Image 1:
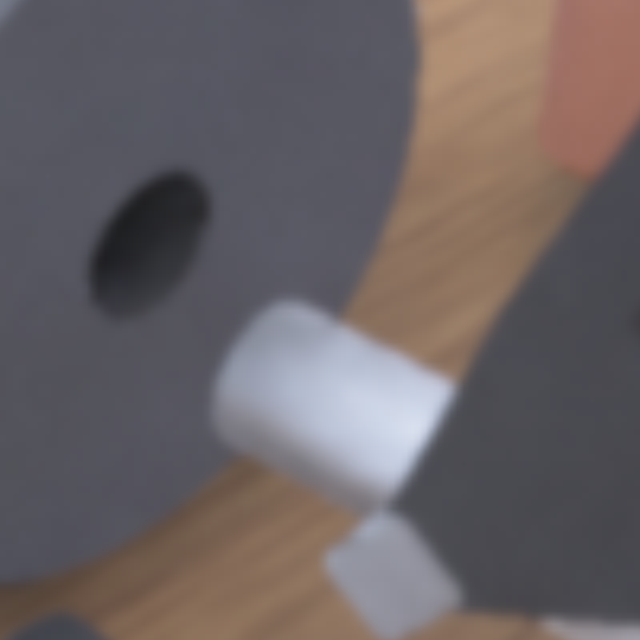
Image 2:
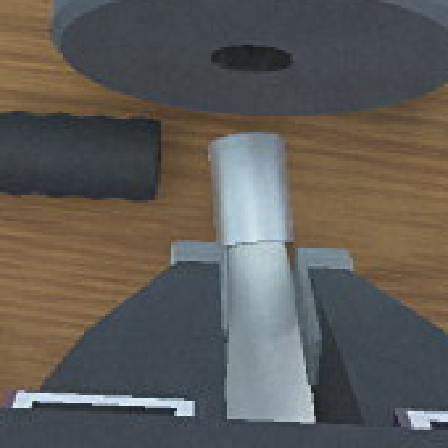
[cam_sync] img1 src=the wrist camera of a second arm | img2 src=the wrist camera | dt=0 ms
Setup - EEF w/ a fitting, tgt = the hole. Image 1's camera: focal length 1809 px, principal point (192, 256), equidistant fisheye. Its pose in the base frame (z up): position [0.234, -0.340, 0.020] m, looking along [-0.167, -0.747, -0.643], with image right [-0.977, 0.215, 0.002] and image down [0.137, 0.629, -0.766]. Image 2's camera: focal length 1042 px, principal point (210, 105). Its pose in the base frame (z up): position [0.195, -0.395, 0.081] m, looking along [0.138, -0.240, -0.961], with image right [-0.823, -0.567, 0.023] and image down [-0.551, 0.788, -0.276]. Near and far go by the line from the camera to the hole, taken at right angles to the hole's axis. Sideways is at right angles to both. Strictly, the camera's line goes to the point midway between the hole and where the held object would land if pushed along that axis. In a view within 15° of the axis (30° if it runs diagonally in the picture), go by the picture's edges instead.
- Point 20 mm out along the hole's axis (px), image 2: (247, 191)
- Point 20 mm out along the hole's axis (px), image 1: (351, 381)
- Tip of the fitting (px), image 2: (246, 141)
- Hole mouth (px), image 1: (150, 247)
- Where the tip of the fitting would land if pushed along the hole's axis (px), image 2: (249, 69)
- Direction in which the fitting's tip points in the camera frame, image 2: [-0.08, -0.96, 0.26]
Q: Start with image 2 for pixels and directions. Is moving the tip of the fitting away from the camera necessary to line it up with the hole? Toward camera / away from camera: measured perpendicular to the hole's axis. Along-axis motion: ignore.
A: No
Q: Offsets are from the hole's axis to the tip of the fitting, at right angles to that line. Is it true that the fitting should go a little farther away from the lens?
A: No
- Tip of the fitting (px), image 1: (257, 369)
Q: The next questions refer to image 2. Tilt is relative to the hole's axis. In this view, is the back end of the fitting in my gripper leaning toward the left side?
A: No
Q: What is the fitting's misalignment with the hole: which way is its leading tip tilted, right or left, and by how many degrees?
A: Left, 7 degrees
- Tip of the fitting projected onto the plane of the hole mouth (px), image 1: (149, 295)
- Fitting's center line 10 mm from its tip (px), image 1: (371, 431)
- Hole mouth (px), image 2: (252, 59)
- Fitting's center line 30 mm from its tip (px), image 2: (264, 344)
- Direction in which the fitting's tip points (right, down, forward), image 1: [-0.78, -0.41, 0.47]
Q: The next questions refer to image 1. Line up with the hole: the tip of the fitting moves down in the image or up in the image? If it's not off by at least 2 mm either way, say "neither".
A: Up
